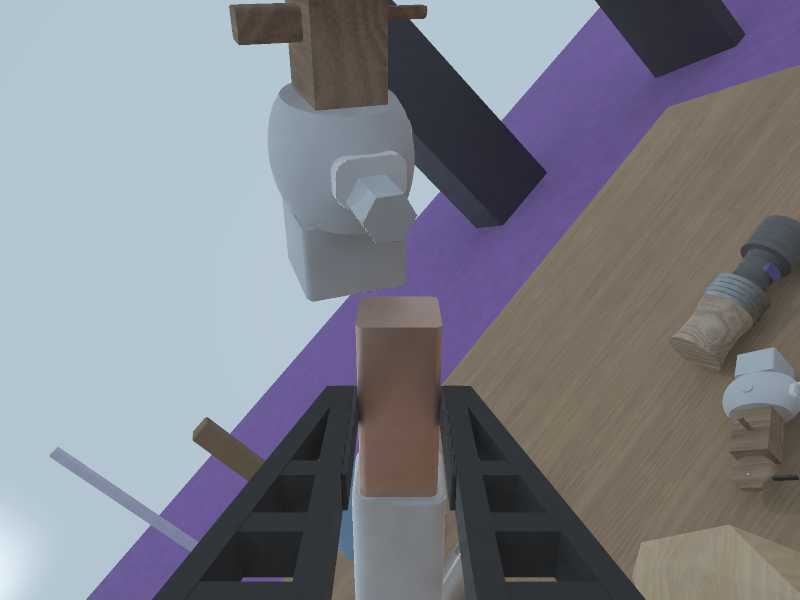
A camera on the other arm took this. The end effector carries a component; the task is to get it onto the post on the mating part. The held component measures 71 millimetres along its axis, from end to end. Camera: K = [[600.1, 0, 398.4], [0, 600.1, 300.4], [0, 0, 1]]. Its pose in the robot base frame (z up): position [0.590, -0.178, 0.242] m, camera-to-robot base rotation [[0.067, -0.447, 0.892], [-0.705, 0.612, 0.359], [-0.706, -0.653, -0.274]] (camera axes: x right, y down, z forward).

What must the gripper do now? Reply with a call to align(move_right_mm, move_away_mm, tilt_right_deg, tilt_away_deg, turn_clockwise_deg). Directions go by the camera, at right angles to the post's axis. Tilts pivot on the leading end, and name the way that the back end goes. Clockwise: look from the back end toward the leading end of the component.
align(9.5, -12.8, 0, 11, 20)
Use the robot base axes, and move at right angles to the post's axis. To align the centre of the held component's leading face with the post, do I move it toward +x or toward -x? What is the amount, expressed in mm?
11.6 mm -x
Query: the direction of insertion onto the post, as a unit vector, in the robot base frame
[-0.09, 0.70, -0.71]
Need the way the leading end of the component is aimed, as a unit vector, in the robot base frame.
[0.10, 0.72, -0.69]
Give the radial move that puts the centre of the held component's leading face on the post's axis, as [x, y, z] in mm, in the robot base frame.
[-11.6, -8.6, -6.9]
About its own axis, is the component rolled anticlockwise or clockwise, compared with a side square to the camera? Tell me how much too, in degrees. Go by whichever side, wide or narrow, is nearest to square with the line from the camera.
15° anticlockwise
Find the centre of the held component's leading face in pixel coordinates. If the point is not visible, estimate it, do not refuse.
(345, 270)
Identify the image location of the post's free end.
(398, 311)
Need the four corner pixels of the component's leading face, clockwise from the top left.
(286, 256), (375, 242), (408, 285), (308, 303)
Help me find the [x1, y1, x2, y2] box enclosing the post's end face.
[354, 296, 442, 327]
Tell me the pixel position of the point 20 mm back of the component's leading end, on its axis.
(340, 167)
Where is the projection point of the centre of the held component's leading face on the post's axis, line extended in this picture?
(398, 293)
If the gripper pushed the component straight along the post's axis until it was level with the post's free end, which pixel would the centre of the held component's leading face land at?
(345, 286)
